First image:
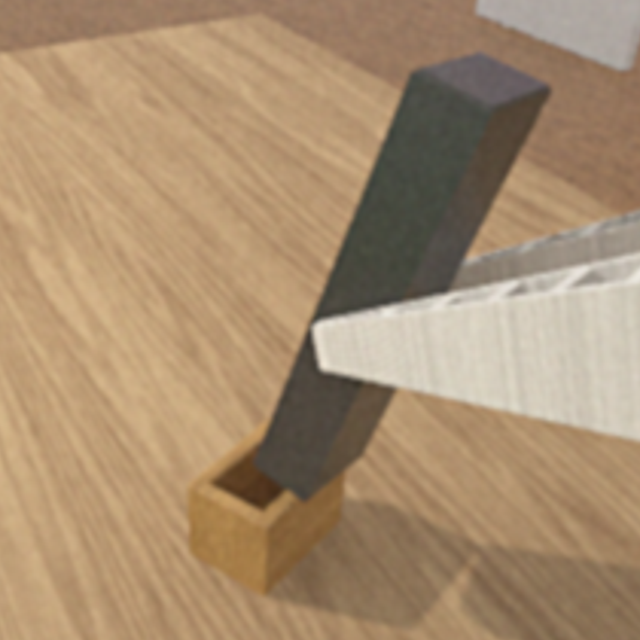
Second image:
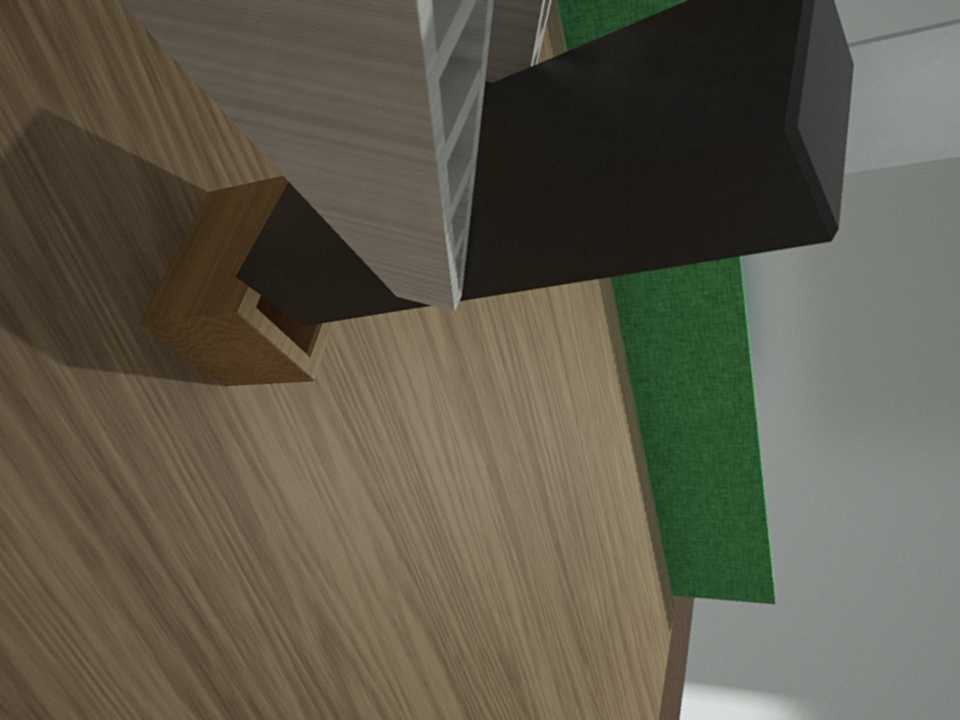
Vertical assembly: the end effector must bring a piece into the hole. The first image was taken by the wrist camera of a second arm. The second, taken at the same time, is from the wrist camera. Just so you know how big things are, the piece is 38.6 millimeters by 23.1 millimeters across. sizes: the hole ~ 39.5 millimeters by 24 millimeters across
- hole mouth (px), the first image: x=268, y=467
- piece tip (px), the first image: x=307, y=462
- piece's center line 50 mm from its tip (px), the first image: x=359, y=350
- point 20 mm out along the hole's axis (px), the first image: x=270, y=425
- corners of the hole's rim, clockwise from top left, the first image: x=210, y=482, x=273, y=429, x=326, y=453, x=263, y=510
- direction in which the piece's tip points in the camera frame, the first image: [-0.23, 0.69, 0.68]
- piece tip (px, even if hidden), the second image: x=298, y=246
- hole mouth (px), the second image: x=306, y=277
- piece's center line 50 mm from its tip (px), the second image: x=424, y=209
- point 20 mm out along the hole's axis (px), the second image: x=361, y=269
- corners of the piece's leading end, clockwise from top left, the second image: x=296, y=172, x=349, y=220, x=299, y=320, x=238, y=276
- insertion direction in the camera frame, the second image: [-0.91, 0.06, 0.42]
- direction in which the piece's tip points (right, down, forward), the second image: [-0.76, 0.07, 0.65]
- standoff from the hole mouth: 9 mm
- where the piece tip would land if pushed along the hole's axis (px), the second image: x=272, y=250
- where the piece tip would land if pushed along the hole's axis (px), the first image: x=306, y=481

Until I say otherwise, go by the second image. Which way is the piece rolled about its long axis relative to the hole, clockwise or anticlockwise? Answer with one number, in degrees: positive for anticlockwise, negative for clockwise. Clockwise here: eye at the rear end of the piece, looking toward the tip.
0

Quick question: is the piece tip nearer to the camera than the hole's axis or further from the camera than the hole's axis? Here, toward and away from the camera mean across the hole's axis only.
nearer

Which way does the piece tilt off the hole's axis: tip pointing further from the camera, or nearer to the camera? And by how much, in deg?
further, 15 degrees

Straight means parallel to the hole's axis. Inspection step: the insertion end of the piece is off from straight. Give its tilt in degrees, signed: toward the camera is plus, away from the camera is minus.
-15°

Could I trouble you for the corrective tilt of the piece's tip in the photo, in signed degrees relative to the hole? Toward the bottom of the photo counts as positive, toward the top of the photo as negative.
-4°
